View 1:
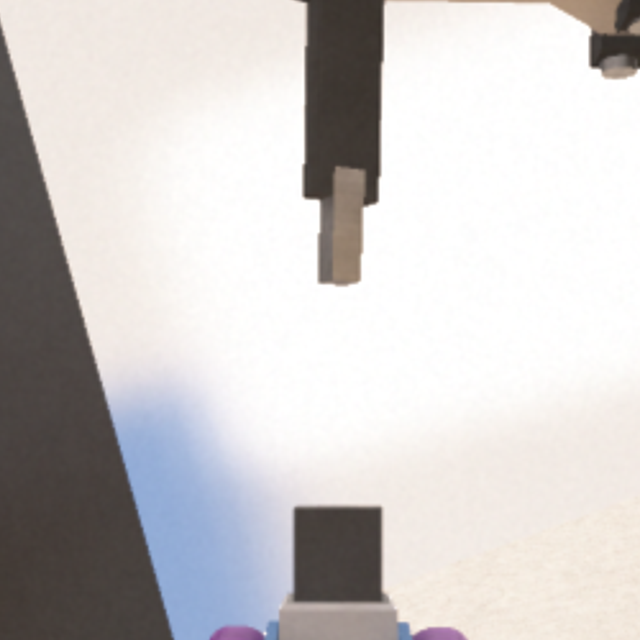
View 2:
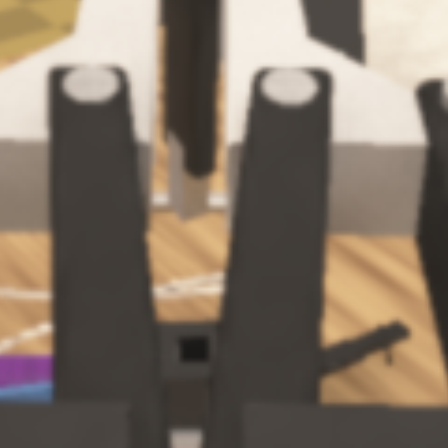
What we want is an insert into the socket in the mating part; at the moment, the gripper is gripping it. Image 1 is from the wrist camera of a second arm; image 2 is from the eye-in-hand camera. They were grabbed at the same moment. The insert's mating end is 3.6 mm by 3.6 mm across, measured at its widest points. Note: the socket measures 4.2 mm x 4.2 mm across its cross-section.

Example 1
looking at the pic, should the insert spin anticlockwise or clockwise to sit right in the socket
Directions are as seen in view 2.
clockwise
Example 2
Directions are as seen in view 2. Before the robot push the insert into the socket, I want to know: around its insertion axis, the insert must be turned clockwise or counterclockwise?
Clockwise
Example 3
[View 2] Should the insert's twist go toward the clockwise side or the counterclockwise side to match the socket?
clockwise
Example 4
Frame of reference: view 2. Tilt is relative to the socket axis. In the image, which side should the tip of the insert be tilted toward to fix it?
Right
